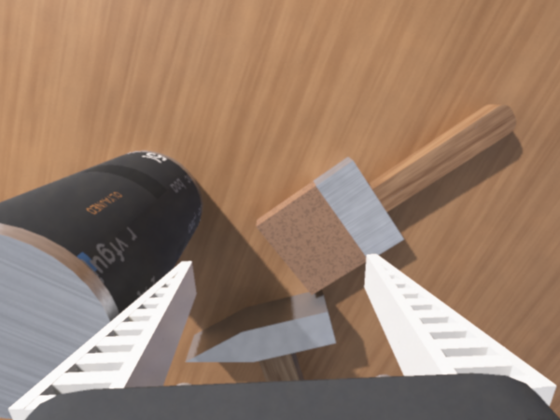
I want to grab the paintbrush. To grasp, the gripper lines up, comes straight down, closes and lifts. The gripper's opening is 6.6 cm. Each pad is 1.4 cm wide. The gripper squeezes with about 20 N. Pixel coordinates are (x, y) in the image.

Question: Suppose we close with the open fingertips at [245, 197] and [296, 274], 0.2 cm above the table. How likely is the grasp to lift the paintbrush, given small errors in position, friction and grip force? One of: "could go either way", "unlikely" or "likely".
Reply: unlikely
